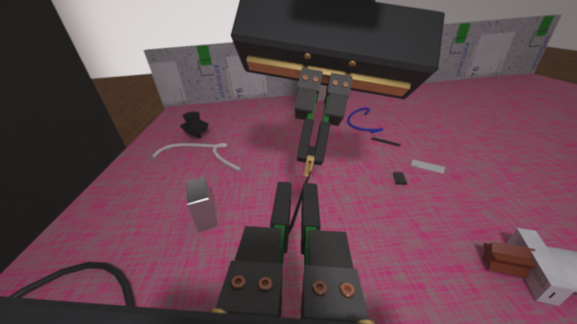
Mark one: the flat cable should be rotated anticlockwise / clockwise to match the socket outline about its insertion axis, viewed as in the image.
anticlockwise

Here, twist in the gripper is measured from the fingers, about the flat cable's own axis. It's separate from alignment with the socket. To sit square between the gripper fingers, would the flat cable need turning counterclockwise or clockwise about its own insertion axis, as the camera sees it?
Counterclockwise

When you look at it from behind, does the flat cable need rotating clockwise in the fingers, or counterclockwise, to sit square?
counterclockwise

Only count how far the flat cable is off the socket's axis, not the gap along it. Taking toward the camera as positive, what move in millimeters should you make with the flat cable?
-6.1 mm

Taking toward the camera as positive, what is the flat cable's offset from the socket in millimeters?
6.1 mm

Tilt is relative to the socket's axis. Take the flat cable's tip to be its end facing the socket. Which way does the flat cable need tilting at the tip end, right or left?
Left

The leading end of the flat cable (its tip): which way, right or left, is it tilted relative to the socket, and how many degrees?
Right, 5°

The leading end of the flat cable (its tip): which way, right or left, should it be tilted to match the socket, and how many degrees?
Left, 5°
